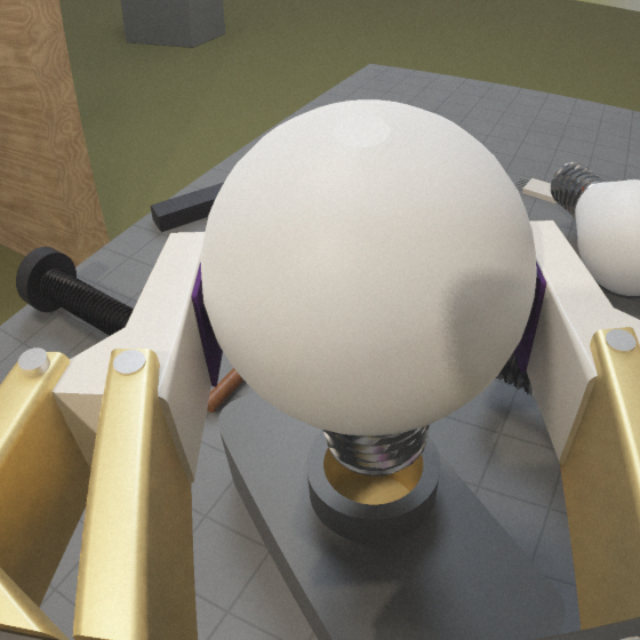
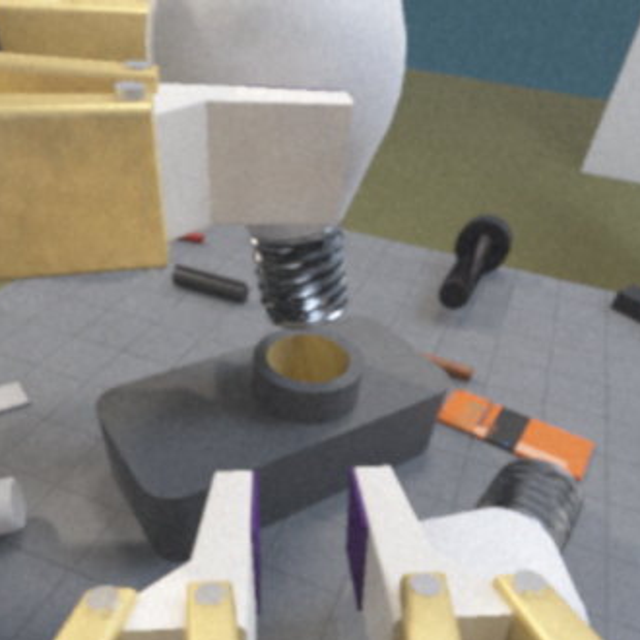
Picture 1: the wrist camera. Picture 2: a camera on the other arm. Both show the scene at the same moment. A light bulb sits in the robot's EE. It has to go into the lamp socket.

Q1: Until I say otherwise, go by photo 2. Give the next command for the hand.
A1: Swing the light bulb's tail end 11° to the right, pivoting on its leading end. Shift the light bulb 2.6 mm to the right and 0.8 mm away from the viewer. Then guide it straight in.
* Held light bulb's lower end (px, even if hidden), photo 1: (376, 431)
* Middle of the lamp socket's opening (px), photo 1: (373, 462)
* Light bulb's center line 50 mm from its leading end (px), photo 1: (370, 301)
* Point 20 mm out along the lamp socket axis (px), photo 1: (374, 416)
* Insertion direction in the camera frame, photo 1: [0.01, 0.84, 0.54]
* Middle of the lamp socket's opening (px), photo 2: (308, 357)
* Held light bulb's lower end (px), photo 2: (304, 308)
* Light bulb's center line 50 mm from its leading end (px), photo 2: (281, 112)
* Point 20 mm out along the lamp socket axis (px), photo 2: (314, 300)
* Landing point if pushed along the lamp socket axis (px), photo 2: (300, 357)
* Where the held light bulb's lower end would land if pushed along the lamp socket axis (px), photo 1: (375, 470)
